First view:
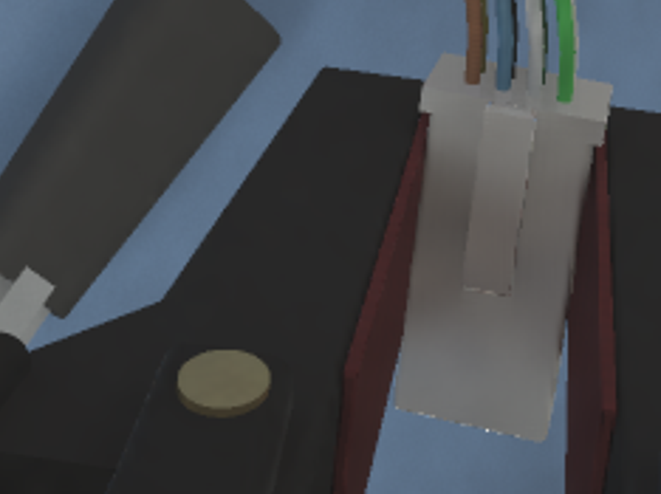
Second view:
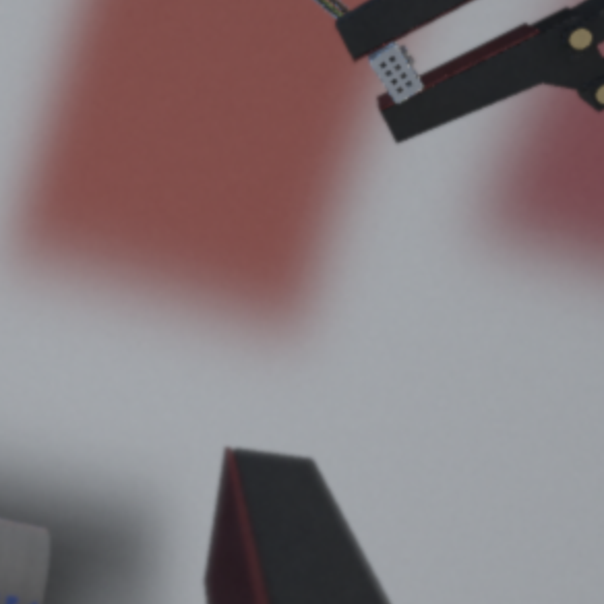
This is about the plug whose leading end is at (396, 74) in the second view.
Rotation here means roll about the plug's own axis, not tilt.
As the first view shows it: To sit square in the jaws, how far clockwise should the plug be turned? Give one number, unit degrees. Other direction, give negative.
-5.8
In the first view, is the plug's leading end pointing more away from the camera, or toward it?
Away
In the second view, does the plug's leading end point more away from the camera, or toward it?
Toward
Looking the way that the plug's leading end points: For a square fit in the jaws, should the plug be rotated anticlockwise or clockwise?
Anticlockwise
